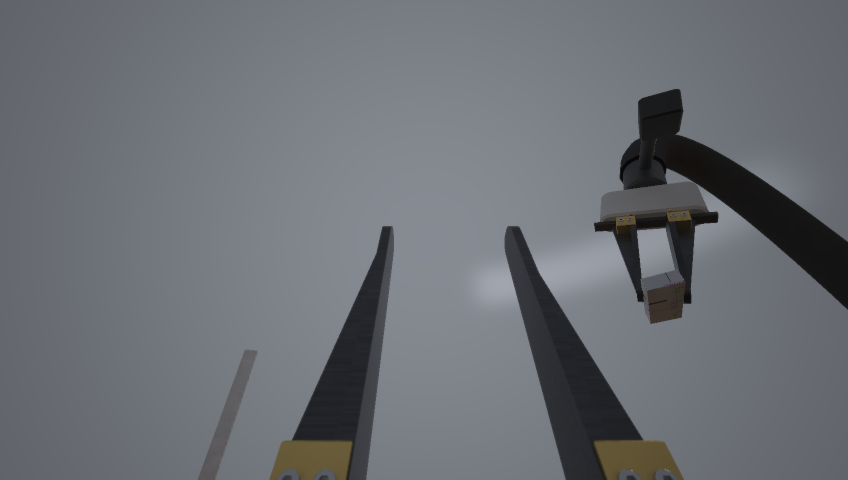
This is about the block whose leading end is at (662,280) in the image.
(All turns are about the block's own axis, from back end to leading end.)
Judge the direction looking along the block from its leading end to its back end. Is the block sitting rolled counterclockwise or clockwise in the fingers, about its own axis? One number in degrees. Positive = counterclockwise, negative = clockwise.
+18

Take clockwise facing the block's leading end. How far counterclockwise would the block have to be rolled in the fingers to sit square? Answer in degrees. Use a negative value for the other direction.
-18
